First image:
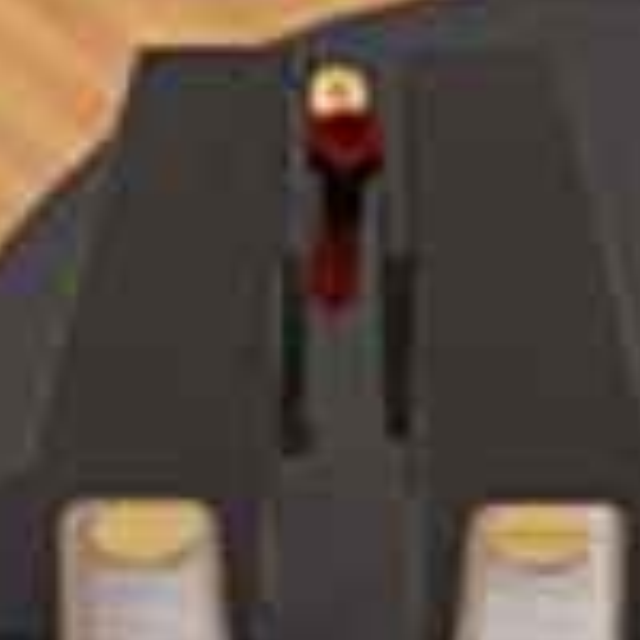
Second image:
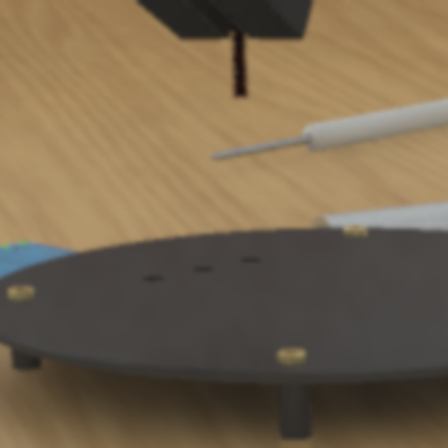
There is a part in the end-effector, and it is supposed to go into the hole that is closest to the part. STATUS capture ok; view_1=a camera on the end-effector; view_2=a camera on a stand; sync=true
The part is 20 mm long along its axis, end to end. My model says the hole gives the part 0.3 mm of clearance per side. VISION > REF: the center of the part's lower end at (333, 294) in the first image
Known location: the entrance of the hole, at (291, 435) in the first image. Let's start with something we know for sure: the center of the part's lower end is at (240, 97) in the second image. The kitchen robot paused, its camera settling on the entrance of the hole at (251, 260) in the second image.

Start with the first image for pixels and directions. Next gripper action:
Tilt the part's tail end 3 deg nearer to the camera, pivoting on its tip. Move the part 1.7 mm to the left and 2.3 mm further from the camera. Then slide it straight in.
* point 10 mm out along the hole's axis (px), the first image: (298, 381)
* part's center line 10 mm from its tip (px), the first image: (340, 217)
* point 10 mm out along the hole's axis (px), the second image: (248, 205)
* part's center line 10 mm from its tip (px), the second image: (238, 39)
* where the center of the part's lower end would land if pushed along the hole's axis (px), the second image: (249, 263)
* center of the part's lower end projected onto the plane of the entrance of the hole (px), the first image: (309, 466)
